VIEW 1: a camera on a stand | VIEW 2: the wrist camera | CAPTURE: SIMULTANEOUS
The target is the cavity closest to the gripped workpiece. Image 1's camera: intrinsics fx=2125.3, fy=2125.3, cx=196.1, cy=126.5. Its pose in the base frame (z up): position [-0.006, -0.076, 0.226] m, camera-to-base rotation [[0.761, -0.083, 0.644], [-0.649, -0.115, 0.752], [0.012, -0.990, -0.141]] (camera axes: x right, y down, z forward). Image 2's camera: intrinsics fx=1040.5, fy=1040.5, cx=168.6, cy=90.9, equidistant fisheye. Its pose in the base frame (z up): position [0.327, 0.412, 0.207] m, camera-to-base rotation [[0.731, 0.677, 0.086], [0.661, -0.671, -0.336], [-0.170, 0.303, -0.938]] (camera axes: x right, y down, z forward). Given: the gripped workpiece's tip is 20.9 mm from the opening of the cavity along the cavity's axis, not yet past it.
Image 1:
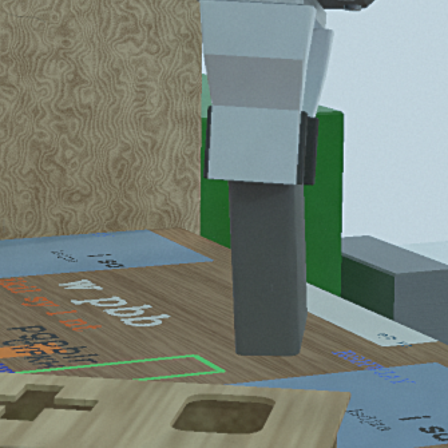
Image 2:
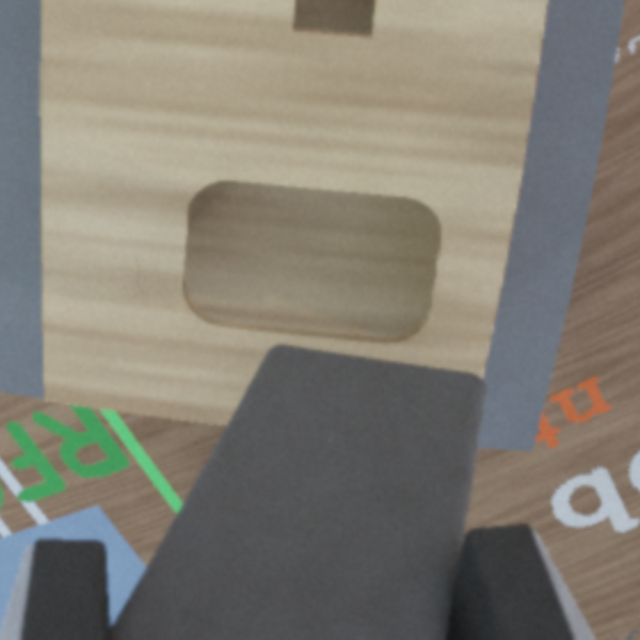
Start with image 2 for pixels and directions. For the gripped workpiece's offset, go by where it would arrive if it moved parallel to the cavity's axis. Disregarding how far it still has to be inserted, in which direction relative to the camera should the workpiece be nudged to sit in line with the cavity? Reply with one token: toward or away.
toward

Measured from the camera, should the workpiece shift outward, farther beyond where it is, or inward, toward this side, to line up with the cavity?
Inward

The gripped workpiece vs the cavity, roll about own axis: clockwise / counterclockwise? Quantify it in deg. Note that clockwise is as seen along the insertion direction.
Counterclockwise, 2°

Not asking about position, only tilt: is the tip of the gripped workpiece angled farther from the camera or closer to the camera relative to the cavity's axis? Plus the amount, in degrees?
Farther, 2°

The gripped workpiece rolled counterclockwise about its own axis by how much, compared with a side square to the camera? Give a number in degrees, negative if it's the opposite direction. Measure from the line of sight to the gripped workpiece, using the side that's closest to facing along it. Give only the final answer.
+9
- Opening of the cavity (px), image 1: [223, 413]
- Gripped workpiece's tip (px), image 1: [272, 333]
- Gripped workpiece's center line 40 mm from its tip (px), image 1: [267, 199]
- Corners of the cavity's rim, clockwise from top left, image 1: [190, 392], [278, 397], [259, 435], [165, 429]
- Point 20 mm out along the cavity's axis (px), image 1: [224, 343]
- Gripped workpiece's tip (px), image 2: [370, 412]
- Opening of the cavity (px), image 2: [310, 264]
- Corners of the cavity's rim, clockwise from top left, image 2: [188, 176], [448, 200], [424, 347], [181, 322]
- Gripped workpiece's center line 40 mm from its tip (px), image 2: [305, 599]
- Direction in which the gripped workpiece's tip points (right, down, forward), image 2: [0.34, -0.26, 0.91]
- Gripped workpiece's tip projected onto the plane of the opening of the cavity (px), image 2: [370, 336]
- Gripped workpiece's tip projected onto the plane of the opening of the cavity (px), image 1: [270, 405]

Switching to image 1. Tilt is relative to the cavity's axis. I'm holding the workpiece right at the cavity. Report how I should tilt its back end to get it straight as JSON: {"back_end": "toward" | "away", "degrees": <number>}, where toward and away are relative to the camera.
{"back_end": "away", "degrees": 10}

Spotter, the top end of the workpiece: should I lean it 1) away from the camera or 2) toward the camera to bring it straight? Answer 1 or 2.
1

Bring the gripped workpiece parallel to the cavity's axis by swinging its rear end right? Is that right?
Yes

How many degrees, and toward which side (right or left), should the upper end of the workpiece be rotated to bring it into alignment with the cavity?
3° to the right
